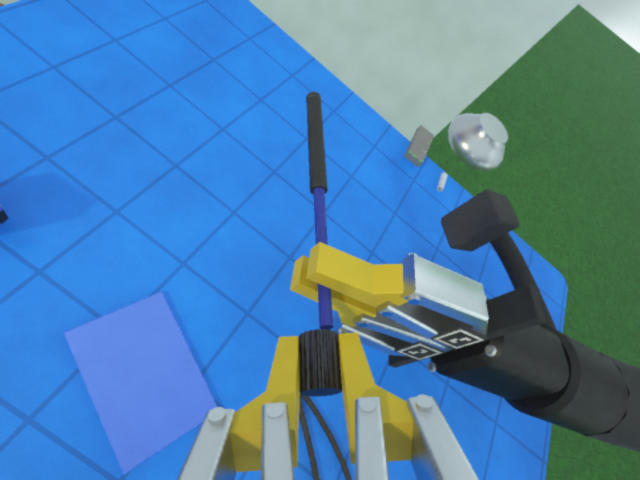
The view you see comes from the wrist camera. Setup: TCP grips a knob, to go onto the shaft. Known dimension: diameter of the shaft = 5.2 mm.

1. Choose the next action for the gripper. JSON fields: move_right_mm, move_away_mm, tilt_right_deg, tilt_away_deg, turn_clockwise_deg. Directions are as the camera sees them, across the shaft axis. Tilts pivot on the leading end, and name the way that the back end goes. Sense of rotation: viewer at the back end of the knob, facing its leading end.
{"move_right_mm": 3.0, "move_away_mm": 0.0, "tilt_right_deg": 0, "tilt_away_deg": 0, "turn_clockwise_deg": 0}
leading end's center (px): (318, 335)
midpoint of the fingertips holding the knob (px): (319, 350)
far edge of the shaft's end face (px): (326, 329)
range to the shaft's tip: 14.2 cm
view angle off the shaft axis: 71°
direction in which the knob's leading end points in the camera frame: [-0.06, -0.83, 0.56]
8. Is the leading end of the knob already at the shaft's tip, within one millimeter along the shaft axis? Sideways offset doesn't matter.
no
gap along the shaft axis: 2.9 mm
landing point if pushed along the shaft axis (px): (318, 327)
